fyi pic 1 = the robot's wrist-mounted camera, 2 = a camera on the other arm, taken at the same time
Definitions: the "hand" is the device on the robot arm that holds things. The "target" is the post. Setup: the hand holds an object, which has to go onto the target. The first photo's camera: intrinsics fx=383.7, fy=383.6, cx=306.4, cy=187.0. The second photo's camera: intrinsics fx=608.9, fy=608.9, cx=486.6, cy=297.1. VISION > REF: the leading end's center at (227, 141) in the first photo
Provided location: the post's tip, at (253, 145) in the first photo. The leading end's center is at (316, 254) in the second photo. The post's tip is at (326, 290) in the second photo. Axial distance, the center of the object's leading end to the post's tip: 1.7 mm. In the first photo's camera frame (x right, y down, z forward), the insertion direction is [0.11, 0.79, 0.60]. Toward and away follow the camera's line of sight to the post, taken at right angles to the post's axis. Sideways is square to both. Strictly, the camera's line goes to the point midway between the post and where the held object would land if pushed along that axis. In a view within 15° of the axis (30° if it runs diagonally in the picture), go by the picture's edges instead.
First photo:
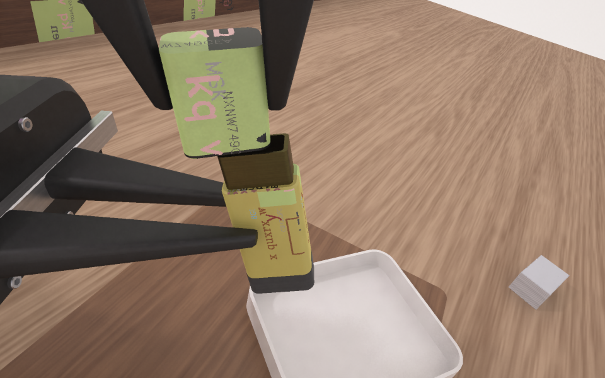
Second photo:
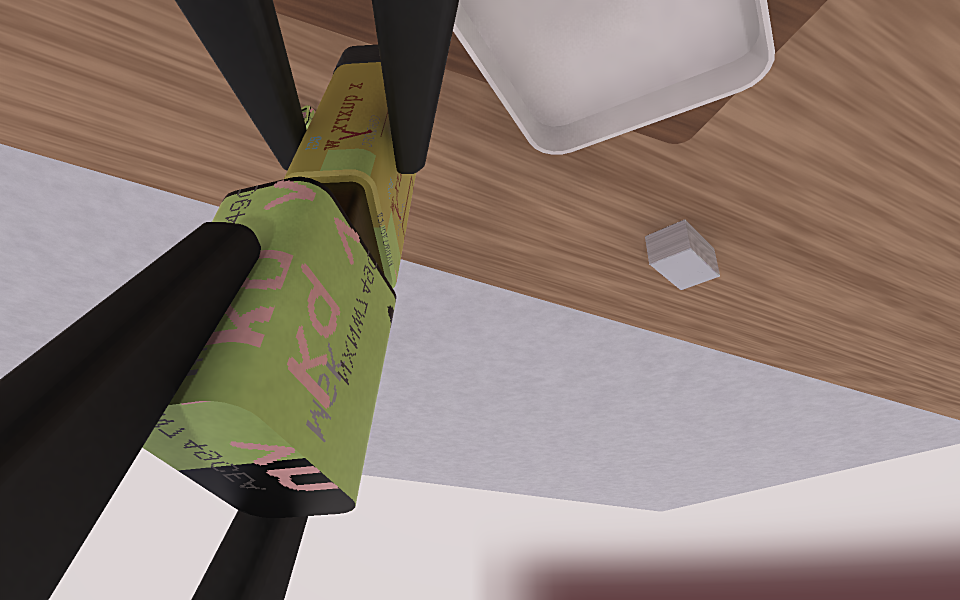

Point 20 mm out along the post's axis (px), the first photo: (239, 80)
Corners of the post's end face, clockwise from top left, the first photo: (222, 139), (289, 132), (287, 151), (216, 158)
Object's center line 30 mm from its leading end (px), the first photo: (211, 39)
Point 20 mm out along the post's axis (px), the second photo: (292, 403)
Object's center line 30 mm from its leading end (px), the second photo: (245, 469)
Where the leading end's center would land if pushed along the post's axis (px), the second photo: (319, 246)
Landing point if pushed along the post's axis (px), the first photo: (228, 146)
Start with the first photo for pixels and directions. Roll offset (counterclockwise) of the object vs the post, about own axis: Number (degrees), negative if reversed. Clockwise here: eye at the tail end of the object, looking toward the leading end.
13
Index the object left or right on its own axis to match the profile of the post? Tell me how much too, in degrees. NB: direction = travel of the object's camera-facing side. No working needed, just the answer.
Left, 13°
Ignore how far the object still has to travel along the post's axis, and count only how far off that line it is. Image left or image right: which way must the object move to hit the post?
Image right
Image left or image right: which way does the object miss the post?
Image left
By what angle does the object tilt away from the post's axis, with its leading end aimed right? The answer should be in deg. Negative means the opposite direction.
-6
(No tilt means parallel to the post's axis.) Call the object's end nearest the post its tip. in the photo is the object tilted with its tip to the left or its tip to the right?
left
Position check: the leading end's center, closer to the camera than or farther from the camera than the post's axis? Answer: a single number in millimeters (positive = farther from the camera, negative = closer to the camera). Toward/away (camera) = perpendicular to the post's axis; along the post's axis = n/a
2.8
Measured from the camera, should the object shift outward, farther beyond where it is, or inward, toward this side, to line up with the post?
Inward
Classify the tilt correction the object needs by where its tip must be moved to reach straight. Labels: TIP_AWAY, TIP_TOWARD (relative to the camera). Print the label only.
TIP_TOWARD
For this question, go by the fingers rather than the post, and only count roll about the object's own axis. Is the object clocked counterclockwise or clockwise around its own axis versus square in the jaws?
Counterclockwise
